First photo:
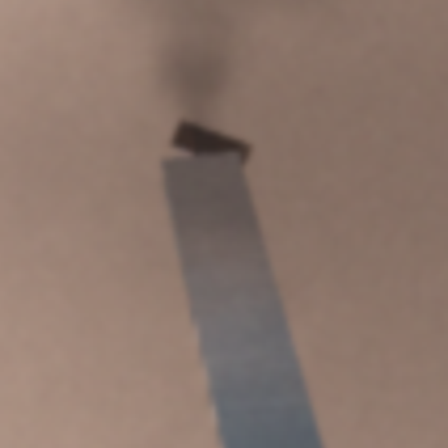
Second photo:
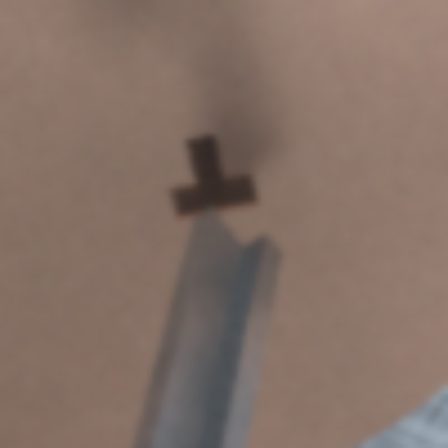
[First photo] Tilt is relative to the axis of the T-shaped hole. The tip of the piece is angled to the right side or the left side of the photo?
It is angled to the left side.
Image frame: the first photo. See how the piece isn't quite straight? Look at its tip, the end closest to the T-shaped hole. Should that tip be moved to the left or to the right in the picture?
Right
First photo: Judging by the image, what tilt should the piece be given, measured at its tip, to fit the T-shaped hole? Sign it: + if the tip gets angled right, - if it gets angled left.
5°
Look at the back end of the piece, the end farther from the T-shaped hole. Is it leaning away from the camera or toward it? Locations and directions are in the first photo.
Away
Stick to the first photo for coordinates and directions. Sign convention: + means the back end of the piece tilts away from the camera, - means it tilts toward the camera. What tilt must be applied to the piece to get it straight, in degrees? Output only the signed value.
-2
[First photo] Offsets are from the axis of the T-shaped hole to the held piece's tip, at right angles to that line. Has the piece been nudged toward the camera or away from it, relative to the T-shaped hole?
Toward it
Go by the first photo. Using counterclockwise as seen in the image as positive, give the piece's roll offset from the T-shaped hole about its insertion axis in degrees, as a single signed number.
24
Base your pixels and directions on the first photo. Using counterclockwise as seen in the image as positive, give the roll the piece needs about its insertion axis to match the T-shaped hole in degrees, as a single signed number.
-24
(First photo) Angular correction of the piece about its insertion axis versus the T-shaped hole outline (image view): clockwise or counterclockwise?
clockwise
